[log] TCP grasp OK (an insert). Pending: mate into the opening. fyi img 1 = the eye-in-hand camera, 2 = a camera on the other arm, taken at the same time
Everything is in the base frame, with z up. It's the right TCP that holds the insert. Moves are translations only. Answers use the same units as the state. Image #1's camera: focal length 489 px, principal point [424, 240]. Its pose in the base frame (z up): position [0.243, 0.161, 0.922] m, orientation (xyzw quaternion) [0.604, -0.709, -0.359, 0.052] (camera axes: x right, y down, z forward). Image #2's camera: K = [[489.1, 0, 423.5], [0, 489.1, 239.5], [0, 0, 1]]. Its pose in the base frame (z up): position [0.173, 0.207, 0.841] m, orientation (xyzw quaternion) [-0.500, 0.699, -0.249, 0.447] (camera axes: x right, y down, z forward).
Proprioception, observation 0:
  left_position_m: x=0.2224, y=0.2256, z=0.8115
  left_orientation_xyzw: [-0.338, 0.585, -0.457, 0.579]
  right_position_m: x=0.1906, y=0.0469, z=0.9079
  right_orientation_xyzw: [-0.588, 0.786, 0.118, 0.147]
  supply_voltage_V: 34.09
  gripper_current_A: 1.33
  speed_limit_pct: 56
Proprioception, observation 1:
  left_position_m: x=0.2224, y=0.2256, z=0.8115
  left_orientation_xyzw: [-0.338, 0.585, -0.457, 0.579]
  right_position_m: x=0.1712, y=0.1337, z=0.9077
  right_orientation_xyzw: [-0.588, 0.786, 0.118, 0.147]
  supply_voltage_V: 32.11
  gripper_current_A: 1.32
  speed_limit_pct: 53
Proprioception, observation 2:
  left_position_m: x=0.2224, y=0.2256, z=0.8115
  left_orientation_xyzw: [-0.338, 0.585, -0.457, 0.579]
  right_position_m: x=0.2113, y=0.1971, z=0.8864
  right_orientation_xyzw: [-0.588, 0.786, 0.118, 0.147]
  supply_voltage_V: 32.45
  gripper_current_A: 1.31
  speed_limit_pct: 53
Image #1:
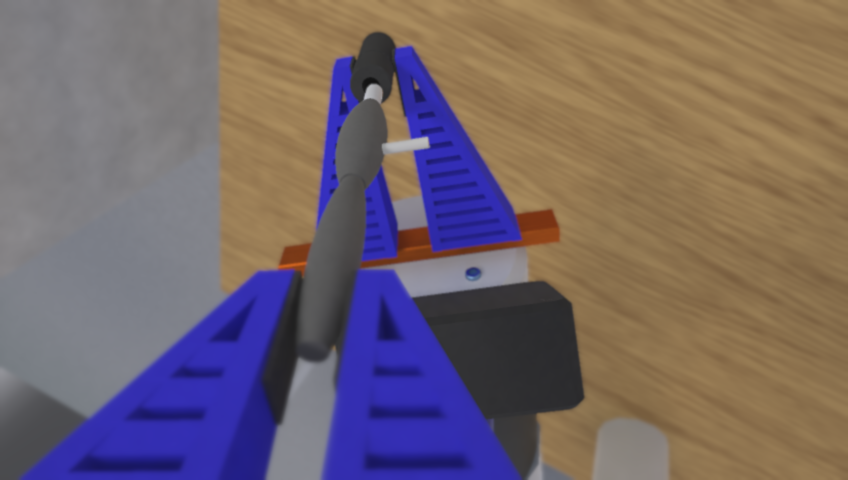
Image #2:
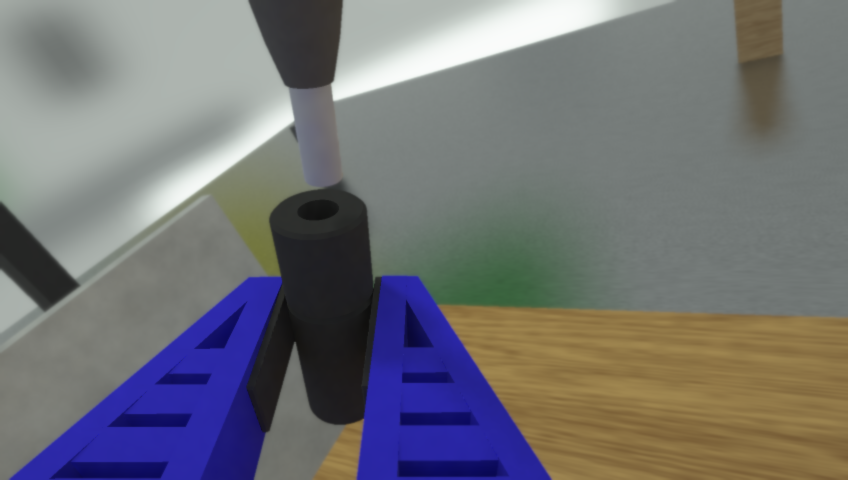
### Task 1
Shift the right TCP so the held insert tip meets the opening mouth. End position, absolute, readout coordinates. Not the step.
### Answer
x=0.2120, y=0.1993, z=0.8835
